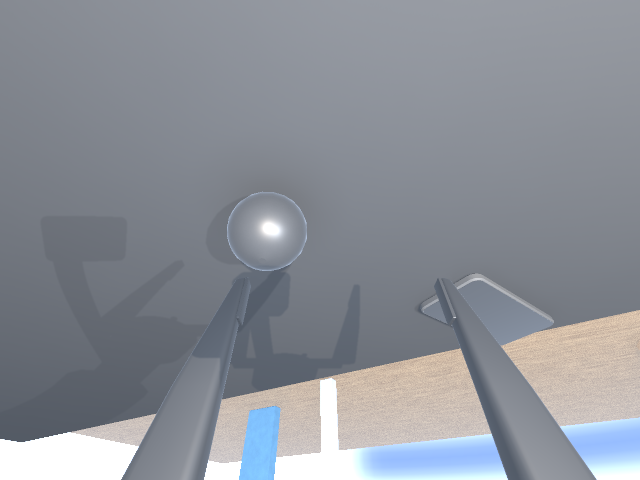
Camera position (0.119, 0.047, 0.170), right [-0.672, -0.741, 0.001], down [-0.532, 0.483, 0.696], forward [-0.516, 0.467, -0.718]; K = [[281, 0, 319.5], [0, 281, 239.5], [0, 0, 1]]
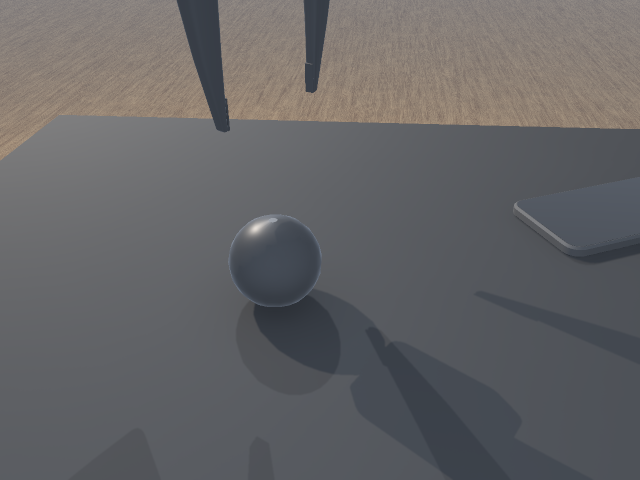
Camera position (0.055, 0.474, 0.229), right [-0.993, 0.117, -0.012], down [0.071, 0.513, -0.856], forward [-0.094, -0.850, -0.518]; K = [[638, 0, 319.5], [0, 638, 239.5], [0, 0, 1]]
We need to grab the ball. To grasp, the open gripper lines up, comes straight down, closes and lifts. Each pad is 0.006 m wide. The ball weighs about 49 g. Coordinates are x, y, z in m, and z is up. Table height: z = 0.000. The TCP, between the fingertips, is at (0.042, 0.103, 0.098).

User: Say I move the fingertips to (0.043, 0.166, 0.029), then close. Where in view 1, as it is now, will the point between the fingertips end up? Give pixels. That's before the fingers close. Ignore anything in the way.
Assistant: (267, 239)

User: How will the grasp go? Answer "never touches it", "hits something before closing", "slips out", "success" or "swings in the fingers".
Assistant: success

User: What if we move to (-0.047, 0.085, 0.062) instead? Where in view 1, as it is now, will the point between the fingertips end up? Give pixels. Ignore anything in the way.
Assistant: (449, 288)

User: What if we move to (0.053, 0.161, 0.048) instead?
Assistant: (255, 249)

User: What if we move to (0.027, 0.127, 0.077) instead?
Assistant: (323, 281)

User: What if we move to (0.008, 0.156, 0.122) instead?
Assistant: (307, 393)

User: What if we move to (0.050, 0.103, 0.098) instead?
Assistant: (331, 274)

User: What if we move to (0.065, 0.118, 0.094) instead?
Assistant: (280, 264)

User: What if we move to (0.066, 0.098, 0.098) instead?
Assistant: (314, 246)

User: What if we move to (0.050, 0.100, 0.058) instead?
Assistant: (333, 209)
